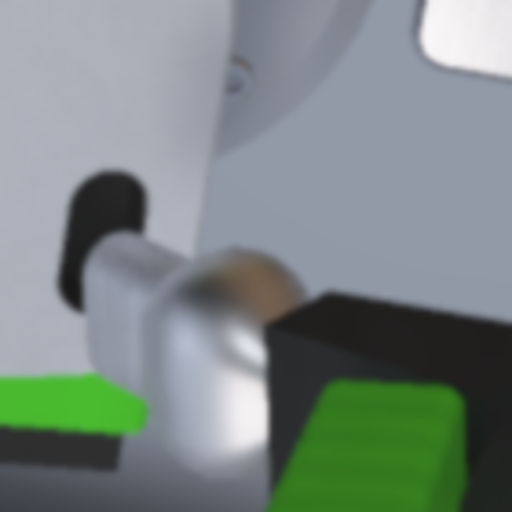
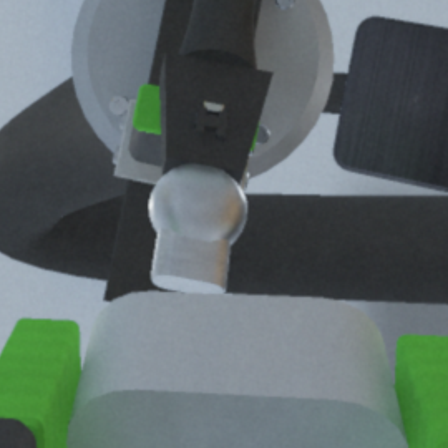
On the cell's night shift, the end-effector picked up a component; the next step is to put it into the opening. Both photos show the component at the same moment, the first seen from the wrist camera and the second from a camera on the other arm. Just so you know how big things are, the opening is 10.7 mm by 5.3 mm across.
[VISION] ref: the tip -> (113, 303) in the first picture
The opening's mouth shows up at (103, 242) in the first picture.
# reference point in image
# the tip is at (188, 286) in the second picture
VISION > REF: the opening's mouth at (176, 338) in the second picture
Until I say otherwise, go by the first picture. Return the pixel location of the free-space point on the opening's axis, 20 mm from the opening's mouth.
(152, 375)

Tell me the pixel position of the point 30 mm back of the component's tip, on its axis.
(454, 471)

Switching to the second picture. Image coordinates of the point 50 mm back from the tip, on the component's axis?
(223, 11)

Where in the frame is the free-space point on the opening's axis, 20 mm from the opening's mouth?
(185, 241)

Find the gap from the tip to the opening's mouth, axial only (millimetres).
11.5 mm

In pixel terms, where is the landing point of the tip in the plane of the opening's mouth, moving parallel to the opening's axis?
(182, 345)

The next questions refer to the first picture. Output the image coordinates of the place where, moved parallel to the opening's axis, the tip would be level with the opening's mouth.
(88, 232)

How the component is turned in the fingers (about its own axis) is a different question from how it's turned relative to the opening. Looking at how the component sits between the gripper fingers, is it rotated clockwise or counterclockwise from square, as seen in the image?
Clockwise

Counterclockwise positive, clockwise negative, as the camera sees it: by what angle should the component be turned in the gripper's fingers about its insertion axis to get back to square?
2°

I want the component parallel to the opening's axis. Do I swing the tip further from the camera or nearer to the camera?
Further

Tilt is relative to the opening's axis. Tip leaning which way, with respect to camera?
Toward the camera.

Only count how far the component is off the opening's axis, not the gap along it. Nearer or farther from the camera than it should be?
nearer

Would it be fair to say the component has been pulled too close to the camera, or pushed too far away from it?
pulled

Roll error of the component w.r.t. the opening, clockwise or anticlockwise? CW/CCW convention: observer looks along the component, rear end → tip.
Anticlockwise

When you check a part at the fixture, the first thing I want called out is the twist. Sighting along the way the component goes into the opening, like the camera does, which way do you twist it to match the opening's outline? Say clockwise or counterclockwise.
clockwise

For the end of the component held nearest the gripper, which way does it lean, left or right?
right
